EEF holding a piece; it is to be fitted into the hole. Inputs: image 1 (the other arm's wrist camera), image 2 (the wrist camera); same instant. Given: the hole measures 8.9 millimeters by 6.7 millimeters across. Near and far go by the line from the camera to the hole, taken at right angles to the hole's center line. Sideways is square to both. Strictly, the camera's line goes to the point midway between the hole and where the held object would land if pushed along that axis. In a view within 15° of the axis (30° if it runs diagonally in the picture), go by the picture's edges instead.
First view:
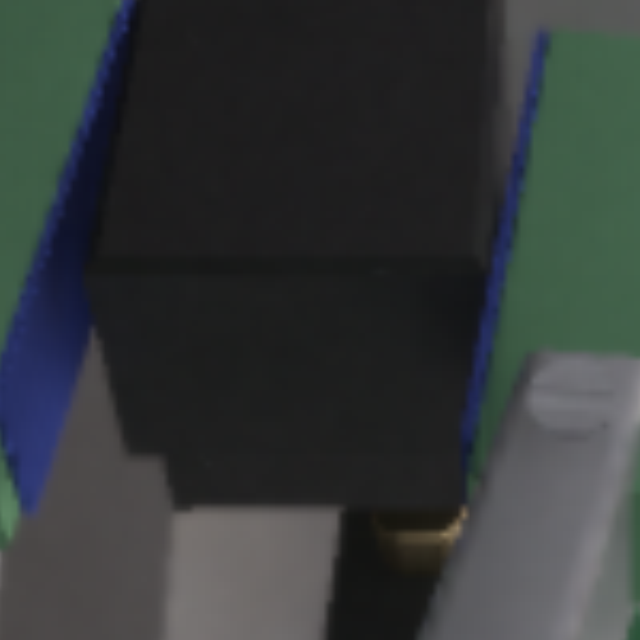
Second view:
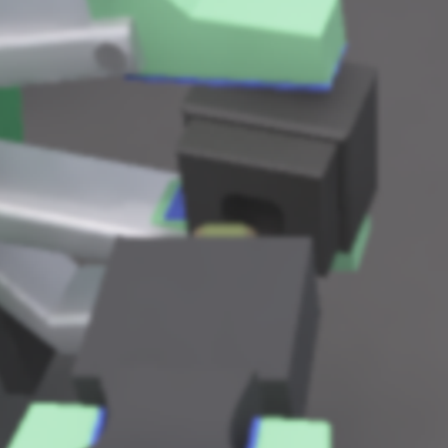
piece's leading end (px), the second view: x=228, y=244
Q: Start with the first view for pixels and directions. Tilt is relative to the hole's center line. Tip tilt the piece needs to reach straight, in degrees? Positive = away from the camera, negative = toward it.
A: +9°
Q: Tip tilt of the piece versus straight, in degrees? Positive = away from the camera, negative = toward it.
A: -9°
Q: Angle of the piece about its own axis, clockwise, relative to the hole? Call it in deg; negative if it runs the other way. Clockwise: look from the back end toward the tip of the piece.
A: -4
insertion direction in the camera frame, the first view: [0.06, -0.68, -0.73]
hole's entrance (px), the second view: x=252, y=216
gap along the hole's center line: 11.1 mm
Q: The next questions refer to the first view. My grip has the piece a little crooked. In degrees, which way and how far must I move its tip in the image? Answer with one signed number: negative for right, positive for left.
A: -3°
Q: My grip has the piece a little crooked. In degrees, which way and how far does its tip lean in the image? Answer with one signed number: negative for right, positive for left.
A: 3°
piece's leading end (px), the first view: x=421, y=478
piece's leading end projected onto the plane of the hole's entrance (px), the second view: x=254, y=191
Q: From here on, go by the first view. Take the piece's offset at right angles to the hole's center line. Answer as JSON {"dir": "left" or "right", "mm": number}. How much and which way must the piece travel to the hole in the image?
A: {"dir": "left", "mm": 4.3}
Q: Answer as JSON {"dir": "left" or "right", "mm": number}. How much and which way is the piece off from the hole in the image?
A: {"dir": "right", "mm": 4.3}
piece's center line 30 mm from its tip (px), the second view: x=188, y=413
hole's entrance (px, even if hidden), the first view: x=341, y=379
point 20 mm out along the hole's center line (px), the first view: x=365, y=564
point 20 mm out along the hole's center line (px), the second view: x=204, y=315
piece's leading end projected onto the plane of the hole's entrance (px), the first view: x=411, y=372
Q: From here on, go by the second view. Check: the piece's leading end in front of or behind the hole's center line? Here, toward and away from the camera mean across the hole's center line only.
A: in front
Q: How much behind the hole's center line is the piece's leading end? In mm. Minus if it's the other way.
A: -4.1
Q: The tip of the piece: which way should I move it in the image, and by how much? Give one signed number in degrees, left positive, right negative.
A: -8°
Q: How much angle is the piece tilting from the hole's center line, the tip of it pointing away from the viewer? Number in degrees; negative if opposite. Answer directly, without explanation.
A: 6
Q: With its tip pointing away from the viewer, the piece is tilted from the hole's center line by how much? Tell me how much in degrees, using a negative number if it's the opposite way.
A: 6
